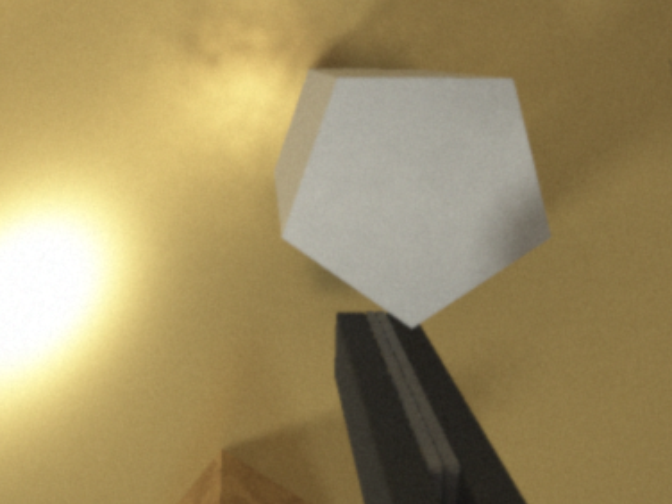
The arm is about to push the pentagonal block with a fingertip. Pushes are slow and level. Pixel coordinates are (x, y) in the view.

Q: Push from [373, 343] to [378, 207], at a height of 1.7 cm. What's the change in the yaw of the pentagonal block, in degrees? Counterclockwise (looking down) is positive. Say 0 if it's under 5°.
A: 0
